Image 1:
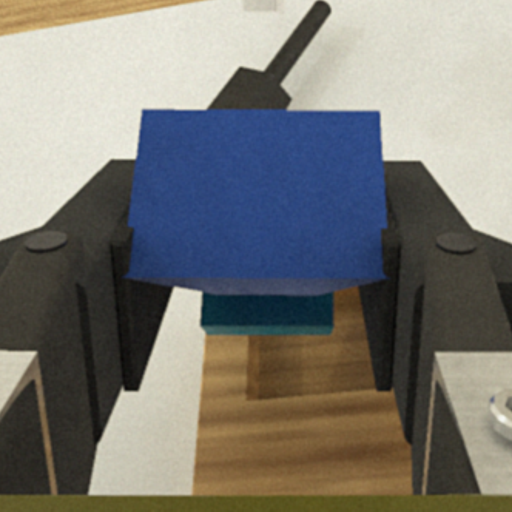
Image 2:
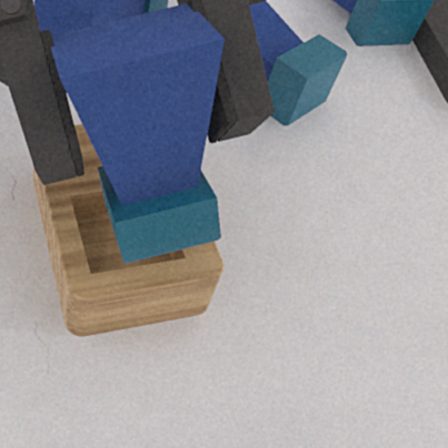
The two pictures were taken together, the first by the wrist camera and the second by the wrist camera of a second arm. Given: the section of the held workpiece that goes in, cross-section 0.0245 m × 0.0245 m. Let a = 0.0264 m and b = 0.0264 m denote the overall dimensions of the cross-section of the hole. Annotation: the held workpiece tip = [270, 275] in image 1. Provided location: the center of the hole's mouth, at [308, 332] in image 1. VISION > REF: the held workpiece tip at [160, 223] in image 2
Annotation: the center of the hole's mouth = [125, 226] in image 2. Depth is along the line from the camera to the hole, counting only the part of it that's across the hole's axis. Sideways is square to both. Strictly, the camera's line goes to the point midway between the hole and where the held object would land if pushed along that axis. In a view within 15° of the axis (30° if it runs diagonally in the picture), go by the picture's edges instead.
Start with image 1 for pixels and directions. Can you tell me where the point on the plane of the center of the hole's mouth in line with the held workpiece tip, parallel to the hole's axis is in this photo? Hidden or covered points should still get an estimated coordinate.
[281, 301]
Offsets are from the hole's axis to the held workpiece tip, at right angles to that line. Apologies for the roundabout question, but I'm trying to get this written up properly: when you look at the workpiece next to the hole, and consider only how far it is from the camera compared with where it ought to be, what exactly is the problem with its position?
It's too far from the camera
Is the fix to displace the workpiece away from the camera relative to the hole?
No
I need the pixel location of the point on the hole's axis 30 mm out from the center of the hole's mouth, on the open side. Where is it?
[279, 258]
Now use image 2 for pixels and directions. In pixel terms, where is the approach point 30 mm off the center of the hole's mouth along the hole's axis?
[138, 154]
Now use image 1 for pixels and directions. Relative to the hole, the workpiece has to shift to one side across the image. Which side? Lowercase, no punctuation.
right
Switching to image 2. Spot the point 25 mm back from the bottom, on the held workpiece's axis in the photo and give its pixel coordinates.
[147, 142]
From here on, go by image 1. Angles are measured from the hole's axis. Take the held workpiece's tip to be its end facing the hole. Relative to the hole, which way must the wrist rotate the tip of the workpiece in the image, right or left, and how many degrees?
Right, 4 degrees
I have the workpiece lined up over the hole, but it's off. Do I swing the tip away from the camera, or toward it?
Toward the camera.
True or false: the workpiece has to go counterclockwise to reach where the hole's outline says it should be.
True.
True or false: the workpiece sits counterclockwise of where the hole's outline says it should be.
False.
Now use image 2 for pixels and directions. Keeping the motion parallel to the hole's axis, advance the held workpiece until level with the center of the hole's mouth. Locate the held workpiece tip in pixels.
[154, 246]
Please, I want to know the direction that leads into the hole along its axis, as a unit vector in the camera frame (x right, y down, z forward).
[-0.05, 0.67, 0.74]
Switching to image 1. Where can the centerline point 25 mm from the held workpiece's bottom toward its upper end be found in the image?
[266, 243]
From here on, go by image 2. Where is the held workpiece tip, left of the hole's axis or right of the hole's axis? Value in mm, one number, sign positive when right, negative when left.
8.8
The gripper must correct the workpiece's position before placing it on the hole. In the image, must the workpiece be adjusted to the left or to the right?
To the left
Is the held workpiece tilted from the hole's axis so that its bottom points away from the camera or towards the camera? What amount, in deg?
12° towards
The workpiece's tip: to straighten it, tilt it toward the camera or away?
Away, by 12°.
